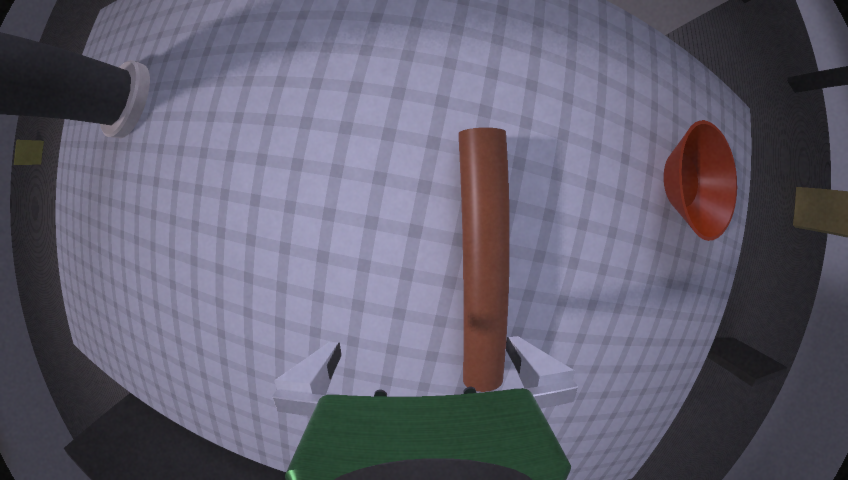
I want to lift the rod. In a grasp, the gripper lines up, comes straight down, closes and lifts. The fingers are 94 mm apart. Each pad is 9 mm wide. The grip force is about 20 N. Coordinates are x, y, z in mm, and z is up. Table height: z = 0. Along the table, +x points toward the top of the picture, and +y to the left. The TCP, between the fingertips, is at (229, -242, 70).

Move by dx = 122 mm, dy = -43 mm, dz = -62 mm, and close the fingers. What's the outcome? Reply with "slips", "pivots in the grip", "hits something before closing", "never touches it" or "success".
success

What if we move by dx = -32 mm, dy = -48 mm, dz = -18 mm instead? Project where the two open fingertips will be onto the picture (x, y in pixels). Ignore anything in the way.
(424, 379) and (558, 365)

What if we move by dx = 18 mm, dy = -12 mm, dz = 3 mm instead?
(358, 323) and (532, 316)

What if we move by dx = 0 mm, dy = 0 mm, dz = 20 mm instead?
(331, 367) and (516, 361)

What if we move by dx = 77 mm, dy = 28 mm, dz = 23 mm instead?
(260, 215) and (470, 205)

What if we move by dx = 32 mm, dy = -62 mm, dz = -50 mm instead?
(444, 272) and (568, 266)

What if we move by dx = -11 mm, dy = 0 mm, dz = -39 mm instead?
(355, 336) and (489, 331)

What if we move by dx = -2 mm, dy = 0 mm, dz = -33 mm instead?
(352, 328) and (492, 323)

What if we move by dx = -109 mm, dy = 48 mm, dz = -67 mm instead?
(322, 408) and (421, 412)
